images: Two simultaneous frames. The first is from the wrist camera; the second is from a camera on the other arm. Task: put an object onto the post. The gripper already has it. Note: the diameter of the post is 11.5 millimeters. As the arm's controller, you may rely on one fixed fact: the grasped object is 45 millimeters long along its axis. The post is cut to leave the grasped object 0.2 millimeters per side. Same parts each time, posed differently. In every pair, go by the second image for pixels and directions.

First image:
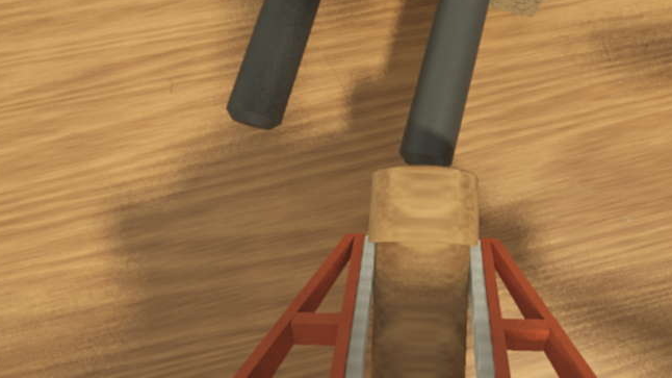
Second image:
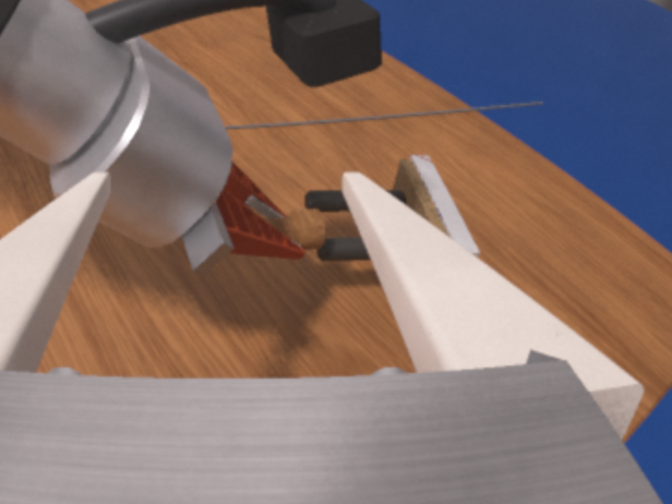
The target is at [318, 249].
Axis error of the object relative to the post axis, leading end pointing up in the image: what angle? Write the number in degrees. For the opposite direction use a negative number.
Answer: 3
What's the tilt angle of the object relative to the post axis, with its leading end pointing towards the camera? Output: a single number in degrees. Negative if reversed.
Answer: -13
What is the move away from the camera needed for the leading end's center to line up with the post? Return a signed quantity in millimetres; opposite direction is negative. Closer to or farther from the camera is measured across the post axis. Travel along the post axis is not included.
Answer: 10
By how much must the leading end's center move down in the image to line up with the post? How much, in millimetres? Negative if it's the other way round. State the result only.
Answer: 10
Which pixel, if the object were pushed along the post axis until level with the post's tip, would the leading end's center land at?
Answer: [323, 228]
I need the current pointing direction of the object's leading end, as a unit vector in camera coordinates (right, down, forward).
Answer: [0.95, -0.04, 0.30]

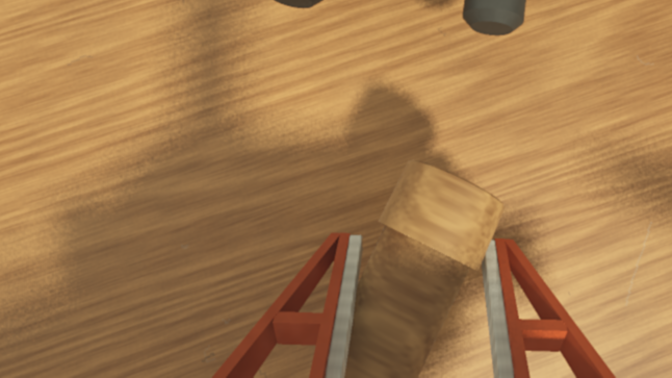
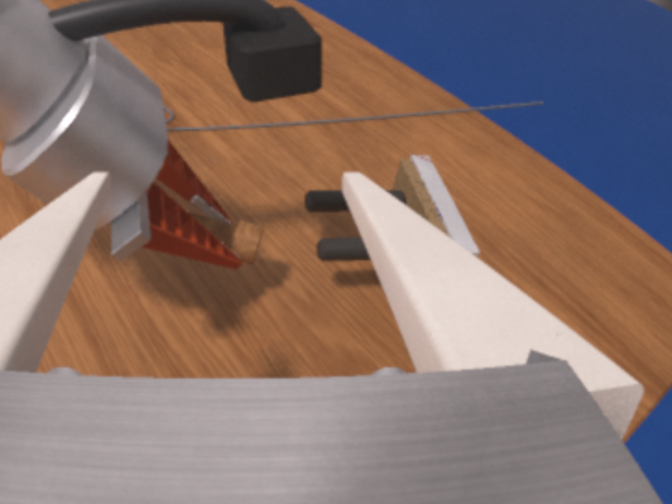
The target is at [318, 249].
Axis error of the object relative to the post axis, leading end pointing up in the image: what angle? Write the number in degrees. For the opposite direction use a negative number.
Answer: -18
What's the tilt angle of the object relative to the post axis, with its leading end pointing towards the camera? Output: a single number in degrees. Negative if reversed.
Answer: 9
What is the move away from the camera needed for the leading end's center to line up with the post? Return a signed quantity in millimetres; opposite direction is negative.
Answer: -2
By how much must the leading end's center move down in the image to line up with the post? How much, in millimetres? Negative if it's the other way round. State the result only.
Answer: 2
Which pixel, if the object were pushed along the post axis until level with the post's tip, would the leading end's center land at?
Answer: [317, 245]
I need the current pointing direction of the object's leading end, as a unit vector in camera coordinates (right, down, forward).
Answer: [0.95, 0.29, -0.10]
